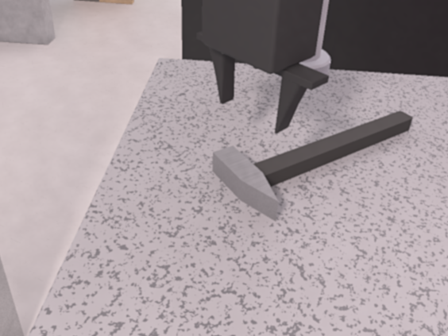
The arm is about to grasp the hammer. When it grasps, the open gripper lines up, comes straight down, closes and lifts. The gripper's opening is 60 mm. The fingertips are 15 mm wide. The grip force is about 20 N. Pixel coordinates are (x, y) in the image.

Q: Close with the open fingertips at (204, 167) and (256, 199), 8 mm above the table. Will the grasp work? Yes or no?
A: No
